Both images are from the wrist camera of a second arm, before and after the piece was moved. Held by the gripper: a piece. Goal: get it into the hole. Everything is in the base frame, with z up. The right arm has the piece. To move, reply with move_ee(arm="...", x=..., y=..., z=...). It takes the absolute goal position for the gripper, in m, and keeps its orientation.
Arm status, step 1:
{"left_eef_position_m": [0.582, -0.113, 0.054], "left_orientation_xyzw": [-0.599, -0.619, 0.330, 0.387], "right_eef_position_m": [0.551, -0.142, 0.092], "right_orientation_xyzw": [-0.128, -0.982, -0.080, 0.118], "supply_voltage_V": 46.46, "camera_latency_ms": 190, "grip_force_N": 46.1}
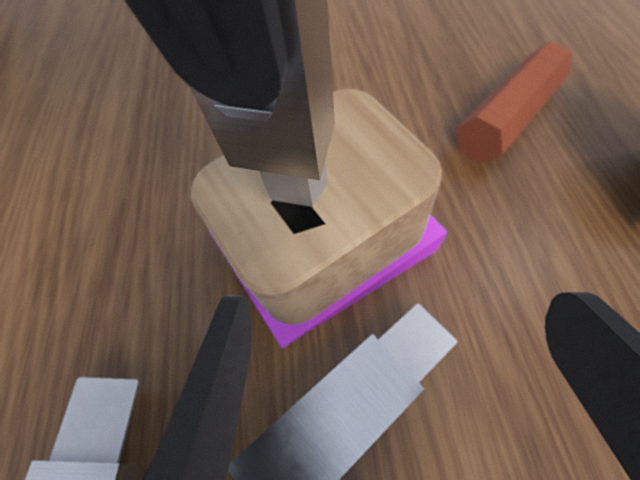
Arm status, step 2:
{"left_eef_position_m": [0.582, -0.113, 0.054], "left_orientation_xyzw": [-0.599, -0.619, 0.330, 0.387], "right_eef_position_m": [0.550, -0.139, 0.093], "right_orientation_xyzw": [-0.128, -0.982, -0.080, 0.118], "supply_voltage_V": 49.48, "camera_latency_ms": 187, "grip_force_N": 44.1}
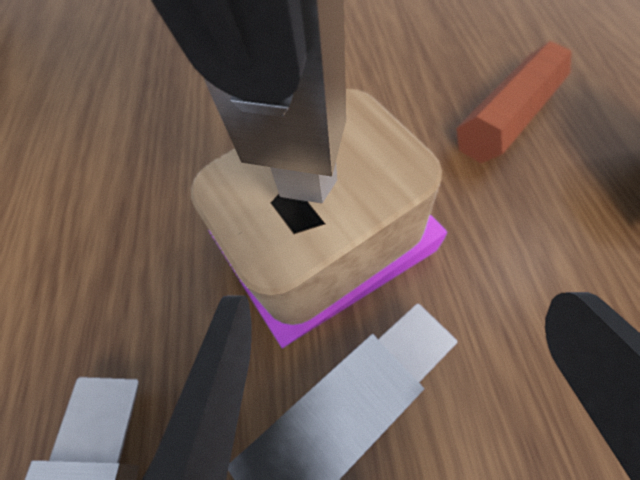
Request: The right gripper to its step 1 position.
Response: move_ee(arm="right", x=0.551, y=-0.142, z=0.092)

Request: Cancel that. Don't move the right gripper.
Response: move_ee(arm="right", x=0.550, y=-0.139, z=0.093)
